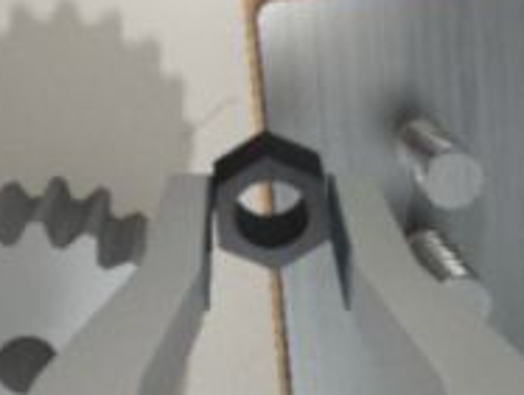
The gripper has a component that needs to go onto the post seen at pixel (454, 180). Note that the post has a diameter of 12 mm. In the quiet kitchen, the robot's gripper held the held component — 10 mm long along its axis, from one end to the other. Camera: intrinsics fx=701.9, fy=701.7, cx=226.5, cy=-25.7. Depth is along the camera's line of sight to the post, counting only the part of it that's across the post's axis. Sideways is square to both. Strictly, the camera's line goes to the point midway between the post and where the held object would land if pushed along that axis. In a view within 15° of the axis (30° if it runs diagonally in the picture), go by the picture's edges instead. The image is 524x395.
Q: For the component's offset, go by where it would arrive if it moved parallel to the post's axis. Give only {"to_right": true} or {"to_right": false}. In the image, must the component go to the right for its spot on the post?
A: {"to_right": true}

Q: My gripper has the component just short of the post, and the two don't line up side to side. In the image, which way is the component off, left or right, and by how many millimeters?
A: Left, 30 mm

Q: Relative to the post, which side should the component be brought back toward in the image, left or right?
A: Right

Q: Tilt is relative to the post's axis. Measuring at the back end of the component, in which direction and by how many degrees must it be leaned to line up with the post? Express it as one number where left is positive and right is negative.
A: -7.0°

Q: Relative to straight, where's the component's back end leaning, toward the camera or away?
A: It's leaning away from the camera.

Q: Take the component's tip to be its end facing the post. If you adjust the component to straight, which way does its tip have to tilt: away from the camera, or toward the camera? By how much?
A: Away from the camera, 5.8 degrees

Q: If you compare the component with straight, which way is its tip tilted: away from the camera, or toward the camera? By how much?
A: Toward the camera, 5.8 degrees

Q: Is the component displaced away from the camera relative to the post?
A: No

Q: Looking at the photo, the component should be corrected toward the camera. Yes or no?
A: No
